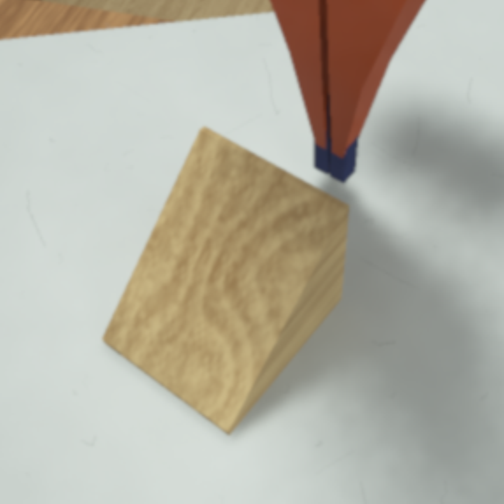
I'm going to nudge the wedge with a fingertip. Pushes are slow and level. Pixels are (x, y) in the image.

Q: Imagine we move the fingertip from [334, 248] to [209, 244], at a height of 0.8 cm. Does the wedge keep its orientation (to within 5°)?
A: No.
